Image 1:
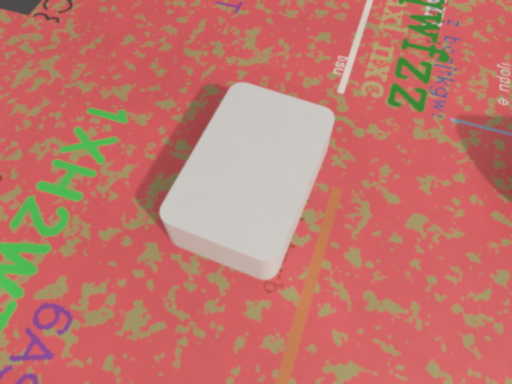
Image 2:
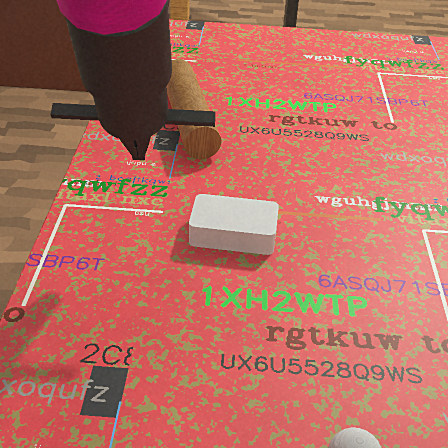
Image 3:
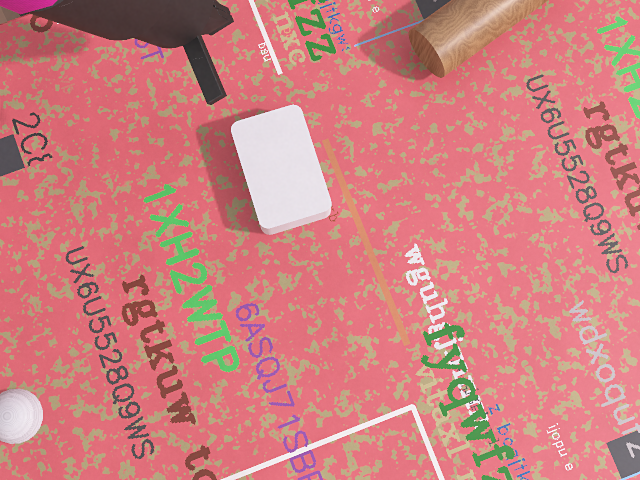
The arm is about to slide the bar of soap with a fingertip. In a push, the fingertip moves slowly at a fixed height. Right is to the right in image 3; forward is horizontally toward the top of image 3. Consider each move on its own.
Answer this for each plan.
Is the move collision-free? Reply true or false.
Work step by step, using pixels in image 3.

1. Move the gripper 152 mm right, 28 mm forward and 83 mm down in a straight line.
Path of the gripper's tip: (219, 21) to (439, 31)
Height above the table: 89 mm to 6 mm
After 139 mm, a finger hits the wooden rod at (411, 29).
Answer: false

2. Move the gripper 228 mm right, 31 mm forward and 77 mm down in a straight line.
Path of the gripper's tip: (219, 21) to (544, 23)
Height above the table: 89 mm to 13 mm
After 150 mm, a finger hits the wooden rod at (422, 34).
Answer: false
